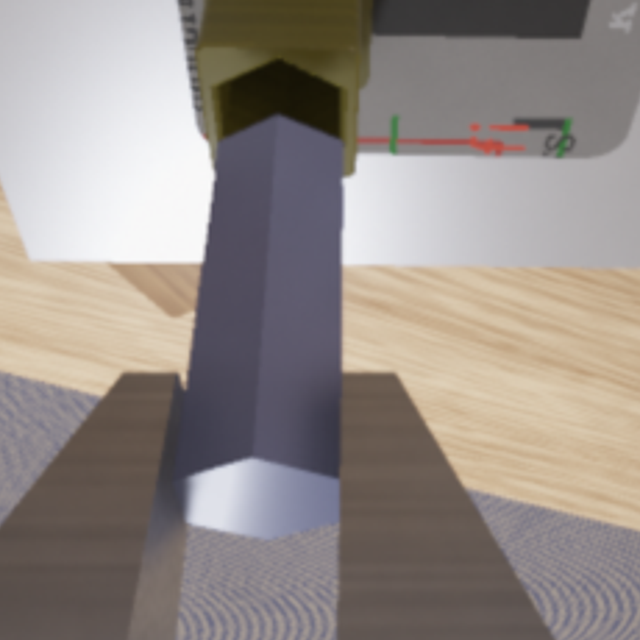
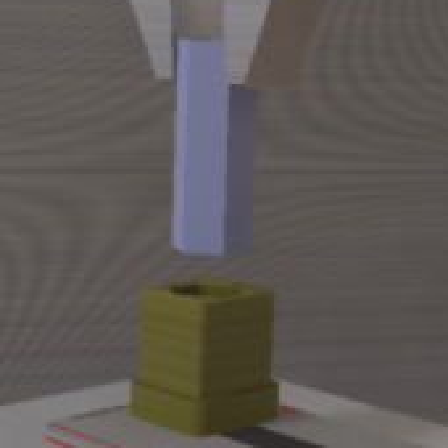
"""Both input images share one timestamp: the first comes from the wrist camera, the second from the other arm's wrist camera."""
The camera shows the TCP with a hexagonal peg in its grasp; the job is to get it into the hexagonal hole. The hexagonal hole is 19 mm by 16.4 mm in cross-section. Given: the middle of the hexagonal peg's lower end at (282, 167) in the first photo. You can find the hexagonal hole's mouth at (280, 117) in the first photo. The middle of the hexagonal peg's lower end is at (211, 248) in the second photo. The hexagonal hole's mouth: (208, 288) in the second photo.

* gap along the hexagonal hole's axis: 9 mm
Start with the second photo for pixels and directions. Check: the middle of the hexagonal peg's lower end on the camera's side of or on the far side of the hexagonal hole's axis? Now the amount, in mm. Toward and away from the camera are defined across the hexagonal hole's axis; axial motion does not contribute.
camera's side, 1 mm
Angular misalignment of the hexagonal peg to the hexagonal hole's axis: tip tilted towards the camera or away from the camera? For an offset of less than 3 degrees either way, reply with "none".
none
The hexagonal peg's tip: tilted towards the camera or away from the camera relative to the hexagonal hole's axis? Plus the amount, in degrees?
away, 1 degree
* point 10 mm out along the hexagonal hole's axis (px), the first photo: (276, 169)
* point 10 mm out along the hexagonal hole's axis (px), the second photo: (210, 245)
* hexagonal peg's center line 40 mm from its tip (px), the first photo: (264, 450)
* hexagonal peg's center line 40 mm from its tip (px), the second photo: (217, 66)
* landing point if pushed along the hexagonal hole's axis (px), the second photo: (210, 289)
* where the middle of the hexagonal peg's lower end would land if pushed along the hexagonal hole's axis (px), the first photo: (286, 118)
